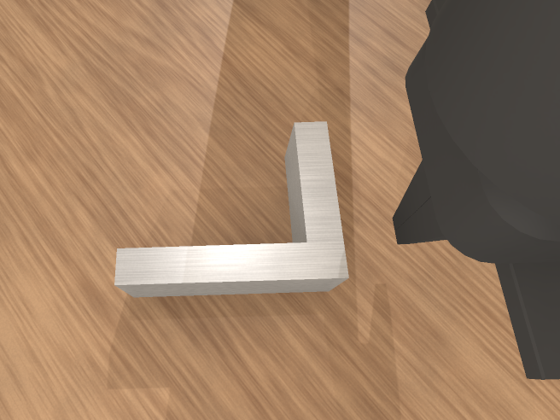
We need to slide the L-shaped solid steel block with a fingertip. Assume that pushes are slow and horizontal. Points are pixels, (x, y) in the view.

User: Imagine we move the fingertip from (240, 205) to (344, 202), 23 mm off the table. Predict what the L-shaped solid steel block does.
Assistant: It slides, and turns clockwise by about 5° (seen from above).
